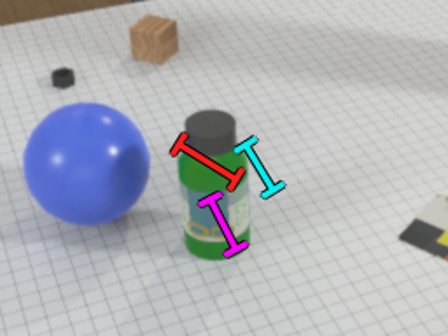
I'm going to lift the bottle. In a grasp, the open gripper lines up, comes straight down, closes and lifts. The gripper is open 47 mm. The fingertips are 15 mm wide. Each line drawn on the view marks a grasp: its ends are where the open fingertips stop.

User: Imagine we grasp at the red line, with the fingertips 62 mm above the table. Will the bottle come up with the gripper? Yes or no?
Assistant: Yes
